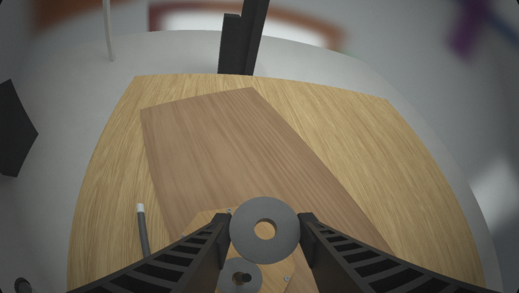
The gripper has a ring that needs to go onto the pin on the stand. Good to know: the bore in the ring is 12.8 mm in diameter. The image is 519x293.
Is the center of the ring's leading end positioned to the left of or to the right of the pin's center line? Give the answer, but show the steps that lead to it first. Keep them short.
Leading end at (264, 231), pin at (246, 277)
Gap along the axis ≈ 18.5 mm
Pushed straight on, it lands at (258, 238)
Its miss has a component of 11.2 px right
Scale that way ≈ 1.52 px/mm
Offset = 11.2 / 1.52 = 7.4 mm
Answer: right
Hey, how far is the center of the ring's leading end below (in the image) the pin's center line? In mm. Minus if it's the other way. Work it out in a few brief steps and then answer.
Leading end at (264, 231), pin at (246, 277)
Gap along the axis ≈ 18.5 mm
Pushed straight on, it lands at (258, 238)
Its miss has a component of 39.8 px toward the top of the picture
Scale that way ≈ 1.43 px/mm
Offset = 39.8 / 1.43 = 27.8 mm
Answer: -27.8
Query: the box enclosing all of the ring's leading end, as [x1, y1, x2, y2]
[230, 201, 297, 264]
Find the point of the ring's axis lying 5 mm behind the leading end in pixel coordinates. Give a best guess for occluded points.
(265, 229)
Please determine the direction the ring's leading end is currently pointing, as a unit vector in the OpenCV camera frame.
[-0.08, 0.64, 0.76]
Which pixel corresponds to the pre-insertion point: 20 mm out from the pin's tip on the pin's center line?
(251, 277)
